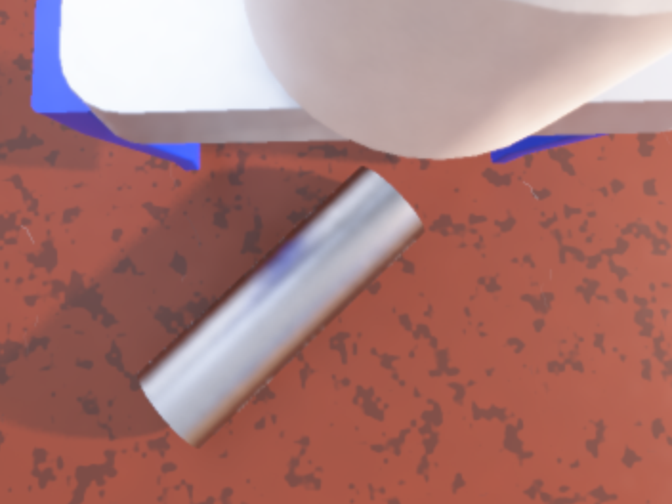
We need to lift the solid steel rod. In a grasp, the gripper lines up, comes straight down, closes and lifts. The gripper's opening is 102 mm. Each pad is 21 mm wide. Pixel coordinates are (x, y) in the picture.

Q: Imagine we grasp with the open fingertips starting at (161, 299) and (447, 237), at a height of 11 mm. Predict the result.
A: It swings in the fingers, since they grip too far from its center of mass.
